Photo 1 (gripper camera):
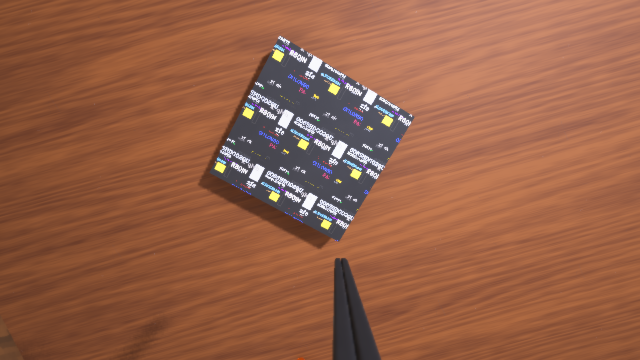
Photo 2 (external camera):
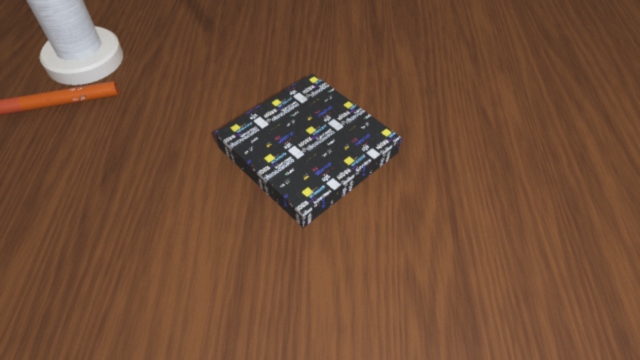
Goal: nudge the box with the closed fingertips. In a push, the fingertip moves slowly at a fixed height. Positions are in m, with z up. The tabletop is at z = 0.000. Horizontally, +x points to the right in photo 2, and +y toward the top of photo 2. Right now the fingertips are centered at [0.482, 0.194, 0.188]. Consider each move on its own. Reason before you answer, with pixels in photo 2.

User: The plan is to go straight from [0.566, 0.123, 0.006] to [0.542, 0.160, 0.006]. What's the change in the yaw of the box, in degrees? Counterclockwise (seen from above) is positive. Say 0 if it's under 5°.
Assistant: Center of mass: [308, 142]
Path: [359, 205] to [333, 174]
Looking along the push, its line passes 0.001 m right of the center of mass.
That leaves almost no lever to turn it.
Answer: 0

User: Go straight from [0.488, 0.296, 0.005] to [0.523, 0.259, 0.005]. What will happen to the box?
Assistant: Center of mass: [308, 142]
Path: [285, 82] to [315, 105]
Looking along the push, its line passes 0.048 m left of the center of mass.
Pushing on the left turns it clockwise.
Answer: It slides, and turns clockwise by about 10° (seen from above).

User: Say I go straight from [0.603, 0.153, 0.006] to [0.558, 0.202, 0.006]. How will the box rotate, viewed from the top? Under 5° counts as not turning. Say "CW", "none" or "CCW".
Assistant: Center of mass: [308, 142]
Path: [394, 180] to [347, 142]
Looking along the push, its line passes 0.034 m right of the center of mass.
Pushing on the right turns it counterclockwise.
Answer: CCW

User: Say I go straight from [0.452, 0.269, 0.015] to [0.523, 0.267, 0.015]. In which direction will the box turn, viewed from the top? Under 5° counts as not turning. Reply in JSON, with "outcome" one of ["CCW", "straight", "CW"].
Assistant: Center of mass: [308, 142]
Path: [251, 91] to [314, 93]
Looking along the push, its line passes 0.072 m left of the center of mass.
Pushing on the left turns it clockwise.
Answer: {"outcome": "CW"}

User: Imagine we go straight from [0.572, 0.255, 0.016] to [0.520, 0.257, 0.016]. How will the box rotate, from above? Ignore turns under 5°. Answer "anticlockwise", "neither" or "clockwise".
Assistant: Center of mass: [308, 142]
Path: [359, 100] to [311, 98]
Looking along the push, its line passes 0.062 m right of the center of mass.
Pushing on the right turns it counterclockwise.
Answer: anticlockwise
